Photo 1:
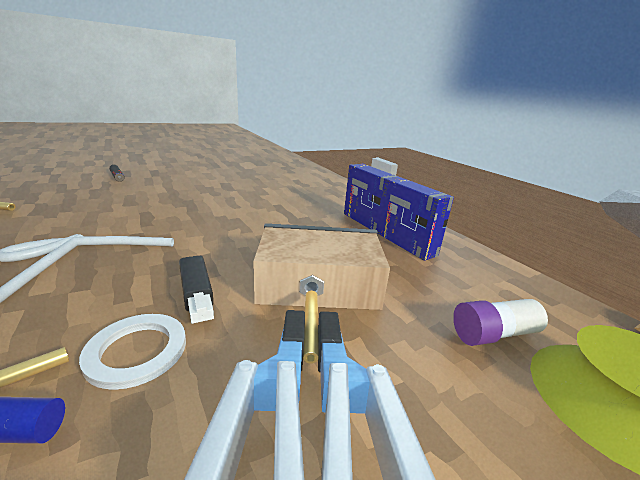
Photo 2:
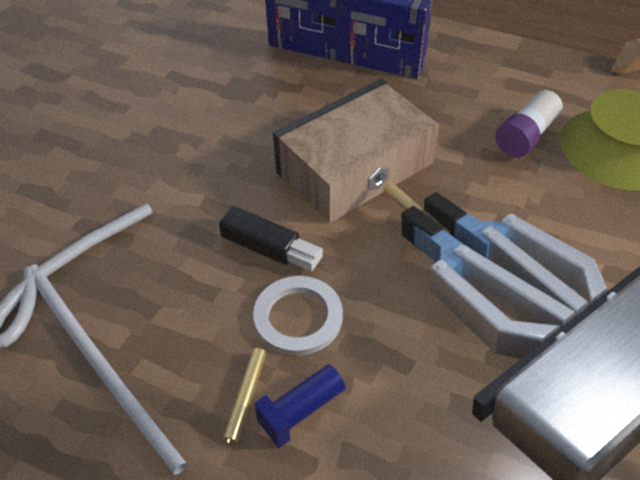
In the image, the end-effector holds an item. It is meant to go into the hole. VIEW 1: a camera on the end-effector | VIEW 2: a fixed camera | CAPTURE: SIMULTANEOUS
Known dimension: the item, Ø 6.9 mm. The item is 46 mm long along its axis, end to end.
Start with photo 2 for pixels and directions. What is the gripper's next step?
It's lined up and straight, so push it straight in.
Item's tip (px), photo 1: (311, 295)
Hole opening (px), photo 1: (311, 287)
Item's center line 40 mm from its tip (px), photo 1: (310, 348)
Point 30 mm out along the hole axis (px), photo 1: (311, 321)
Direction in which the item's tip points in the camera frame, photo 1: [-0.02, -0.43, 0.90]
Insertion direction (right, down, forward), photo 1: [-0.02, -0.43, 0.90]
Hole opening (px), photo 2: (379, 178)
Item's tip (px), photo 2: (388, 186)
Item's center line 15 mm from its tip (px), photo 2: (406, 202)
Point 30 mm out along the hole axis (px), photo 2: (415, 210)
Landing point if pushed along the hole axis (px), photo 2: (379, 179)
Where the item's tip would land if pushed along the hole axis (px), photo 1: (311, 287)
